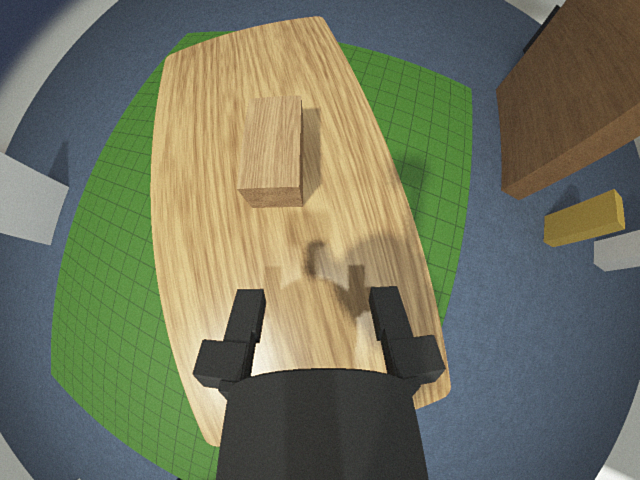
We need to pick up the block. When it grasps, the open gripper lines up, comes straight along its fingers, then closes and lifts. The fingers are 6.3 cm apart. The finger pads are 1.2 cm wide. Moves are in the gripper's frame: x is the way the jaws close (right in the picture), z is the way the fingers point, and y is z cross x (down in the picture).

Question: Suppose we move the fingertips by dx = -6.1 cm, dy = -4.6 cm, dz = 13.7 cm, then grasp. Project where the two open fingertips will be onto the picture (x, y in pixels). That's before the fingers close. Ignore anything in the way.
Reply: (224, 159) and (285, 154)

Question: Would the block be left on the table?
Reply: Yes

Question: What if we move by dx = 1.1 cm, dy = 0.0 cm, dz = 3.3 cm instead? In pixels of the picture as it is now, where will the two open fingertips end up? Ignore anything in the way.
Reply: (287, 260) and (376, 258)

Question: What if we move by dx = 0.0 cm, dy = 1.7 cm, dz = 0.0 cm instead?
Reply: (269, 312) and (366, 310)
